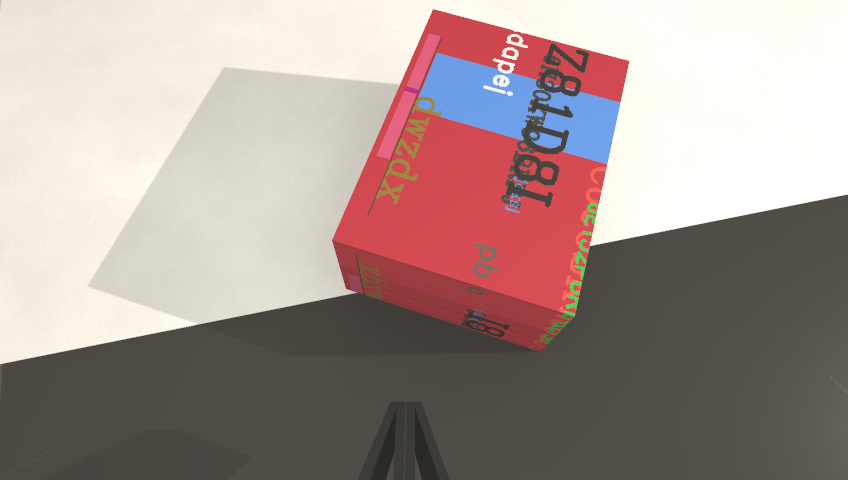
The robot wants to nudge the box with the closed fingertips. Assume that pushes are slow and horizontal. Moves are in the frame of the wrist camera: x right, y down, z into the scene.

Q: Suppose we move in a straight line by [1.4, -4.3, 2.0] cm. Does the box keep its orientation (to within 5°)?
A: Yes

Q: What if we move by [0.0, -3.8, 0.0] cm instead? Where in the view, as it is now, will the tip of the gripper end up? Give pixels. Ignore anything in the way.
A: [405, 262]

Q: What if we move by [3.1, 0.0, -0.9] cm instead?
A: [543, 434]
